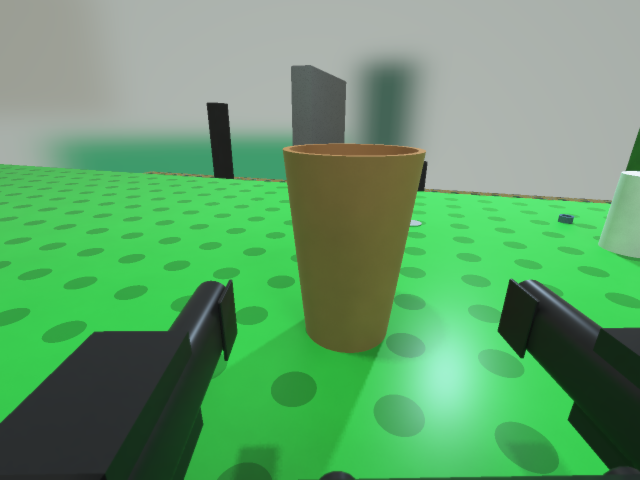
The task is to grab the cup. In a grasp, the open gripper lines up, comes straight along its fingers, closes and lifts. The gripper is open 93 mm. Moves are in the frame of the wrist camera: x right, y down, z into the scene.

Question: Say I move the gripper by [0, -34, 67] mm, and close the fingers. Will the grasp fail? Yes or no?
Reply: No

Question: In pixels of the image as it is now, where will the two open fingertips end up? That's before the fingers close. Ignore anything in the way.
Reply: [267, 220] and [435, 220]

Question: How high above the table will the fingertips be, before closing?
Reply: 74 mm

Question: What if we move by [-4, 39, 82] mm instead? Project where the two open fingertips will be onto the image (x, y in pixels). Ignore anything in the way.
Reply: [264, 344] and [419, 343]

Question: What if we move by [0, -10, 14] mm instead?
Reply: [243, 274] and [481, 273]
